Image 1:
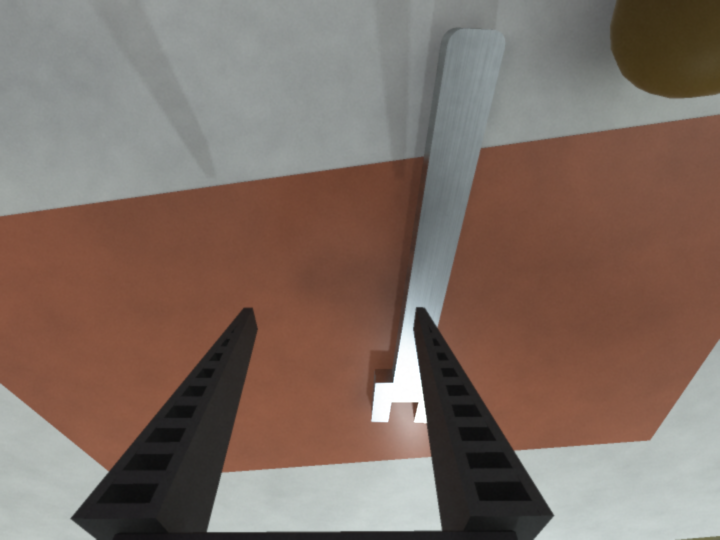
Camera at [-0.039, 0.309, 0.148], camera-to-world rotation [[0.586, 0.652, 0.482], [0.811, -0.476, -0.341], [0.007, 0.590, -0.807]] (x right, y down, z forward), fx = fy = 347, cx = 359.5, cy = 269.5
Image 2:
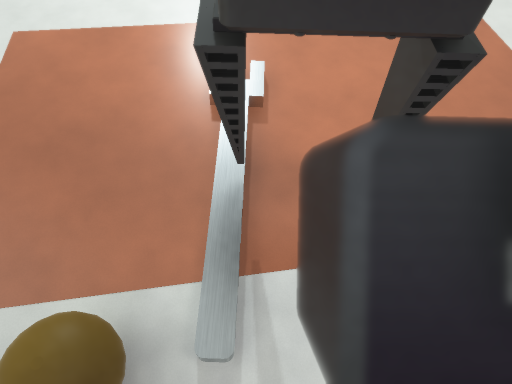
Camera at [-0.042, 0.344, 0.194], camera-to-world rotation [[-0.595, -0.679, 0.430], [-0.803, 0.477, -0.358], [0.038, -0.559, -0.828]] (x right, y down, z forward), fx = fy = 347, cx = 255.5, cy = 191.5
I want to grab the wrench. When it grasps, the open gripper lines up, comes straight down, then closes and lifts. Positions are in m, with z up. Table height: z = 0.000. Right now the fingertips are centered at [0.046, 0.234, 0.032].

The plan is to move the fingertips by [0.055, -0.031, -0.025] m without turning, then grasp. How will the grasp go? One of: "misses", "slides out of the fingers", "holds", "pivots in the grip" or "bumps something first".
bumps something first

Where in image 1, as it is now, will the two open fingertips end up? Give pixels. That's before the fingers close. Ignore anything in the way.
[293, 363] and [410, 363]

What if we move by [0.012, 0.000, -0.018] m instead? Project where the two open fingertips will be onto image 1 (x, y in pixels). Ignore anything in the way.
[280, 307] and [421, 306]

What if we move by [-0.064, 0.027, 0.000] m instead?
[175, 176] and [387, 176]

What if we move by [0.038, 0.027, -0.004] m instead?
[352, 334] and [498, 334]

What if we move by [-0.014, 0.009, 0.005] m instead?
[243, 297] and [417, 297]

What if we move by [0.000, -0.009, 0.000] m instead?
[241, 326] and [397, 326]
